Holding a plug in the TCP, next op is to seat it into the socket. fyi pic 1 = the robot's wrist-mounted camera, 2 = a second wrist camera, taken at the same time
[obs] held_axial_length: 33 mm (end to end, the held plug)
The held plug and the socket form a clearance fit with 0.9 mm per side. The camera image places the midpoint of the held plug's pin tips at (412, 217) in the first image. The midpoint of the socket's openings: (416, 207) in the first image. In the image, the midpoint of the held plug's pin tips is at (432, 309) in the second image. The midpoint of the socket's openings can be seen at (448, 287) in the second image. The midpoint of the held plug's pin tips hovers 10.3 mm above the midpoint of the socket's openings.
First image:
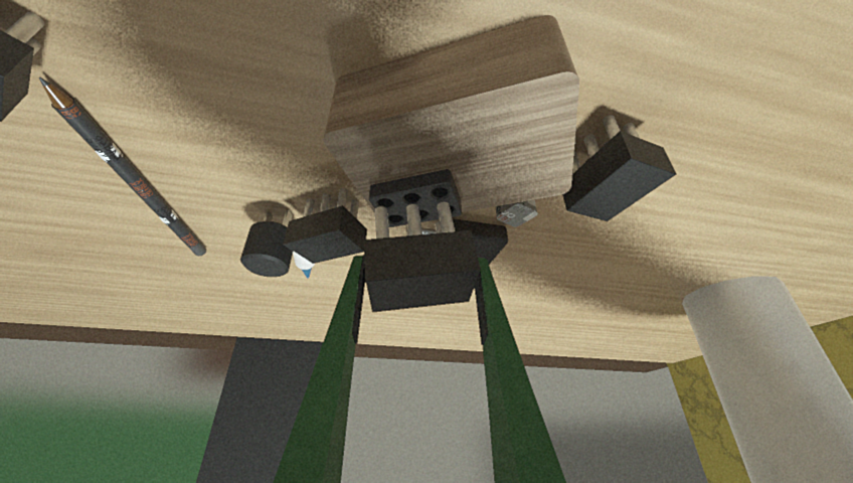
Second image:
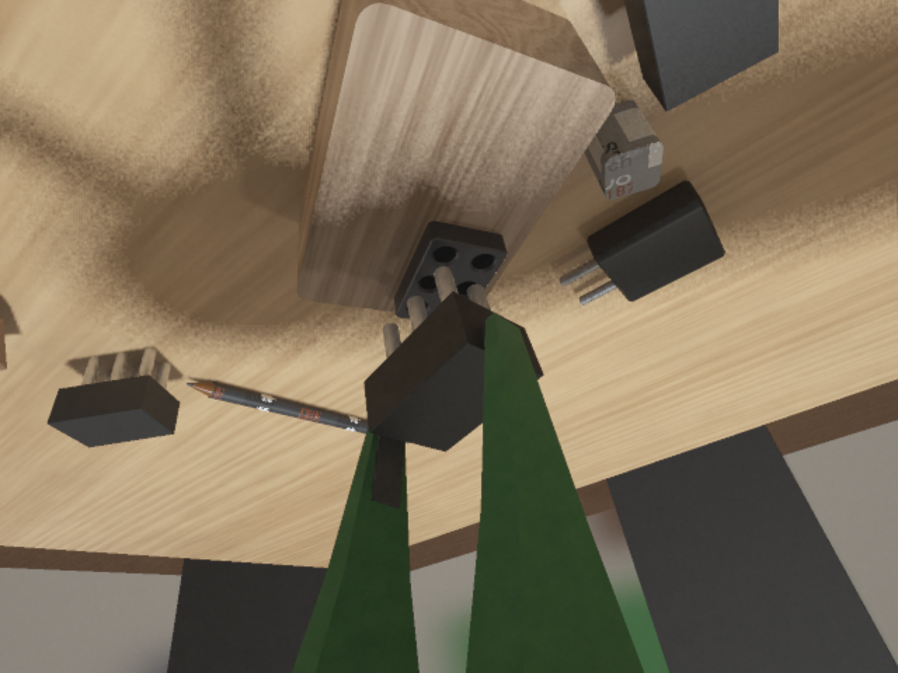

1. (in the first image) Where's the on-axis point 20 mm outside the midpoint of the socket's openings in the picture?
(415, 247)
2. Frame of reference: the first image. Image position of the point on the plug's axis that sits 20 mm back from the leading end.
(418, 260)
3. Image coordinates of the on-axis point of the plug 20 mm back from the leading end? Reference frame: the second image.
(445, 363)
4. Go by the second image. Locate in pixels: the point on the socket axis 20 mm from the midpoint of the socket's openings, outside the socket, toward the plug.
(459, 341)
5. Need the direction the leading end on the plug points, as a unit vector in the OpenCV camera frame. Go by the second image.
[-0.19, -0.72, 0.66]
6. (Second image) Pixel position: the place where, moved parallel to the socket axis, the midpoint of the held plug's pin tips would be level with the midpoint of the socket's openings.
(427, 282)
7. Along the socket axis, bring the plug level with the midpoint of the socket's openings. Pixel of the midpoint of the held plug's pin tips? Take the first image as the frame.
(412, 197)
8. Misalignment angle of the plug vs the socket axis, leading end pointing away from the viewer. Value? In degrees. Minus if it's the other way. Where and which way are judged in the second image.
7
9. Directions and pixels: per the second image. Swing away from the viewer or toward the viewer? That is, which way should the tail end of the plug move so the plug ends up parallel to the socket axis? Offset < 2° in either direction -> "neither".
Away
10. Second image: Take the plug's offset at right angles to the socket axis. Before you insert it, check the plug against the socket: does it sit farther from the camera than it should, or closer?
Closer
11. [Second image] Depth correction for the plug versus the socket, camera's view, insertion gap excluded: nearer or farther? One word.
farther
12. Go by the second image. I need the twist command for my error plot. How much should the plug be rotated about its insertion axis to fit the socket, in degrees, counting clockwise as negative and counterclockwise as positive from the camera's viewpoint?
20°
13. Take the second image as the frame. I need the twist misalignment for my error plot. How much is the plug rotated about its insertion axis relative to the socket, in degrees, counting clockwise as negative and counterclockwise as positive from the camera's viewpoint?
-20°
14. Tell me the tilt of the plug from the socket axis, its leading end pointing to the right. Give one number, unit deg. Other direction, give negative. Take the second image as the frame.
-4
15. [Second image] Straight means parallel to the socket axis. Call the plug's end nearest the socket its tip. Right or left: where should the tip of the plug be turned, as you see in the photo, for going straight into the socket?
right
